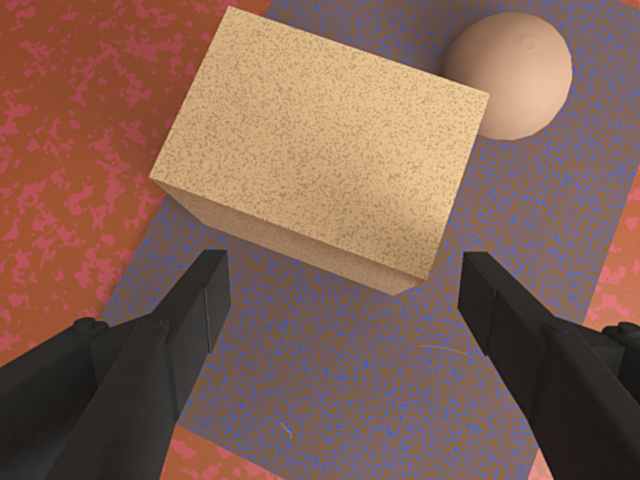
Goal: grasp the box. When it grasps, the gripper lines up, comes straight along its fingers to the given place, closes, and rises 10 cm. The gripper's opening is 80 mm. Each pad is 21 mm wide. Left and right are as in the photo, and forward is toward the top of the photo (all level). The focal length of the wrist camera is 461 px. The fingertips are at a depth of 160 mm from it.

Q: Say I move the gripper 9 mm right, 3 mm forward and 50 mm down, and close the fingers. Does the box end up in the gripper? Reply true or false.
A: false

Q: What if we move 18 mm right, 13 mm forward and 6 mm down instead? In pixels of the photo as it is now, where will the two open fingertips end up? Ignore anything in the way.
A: (283, 245) and (503, 247)

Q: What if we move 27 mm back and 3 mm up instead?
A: (224, 359) and (467, 361)
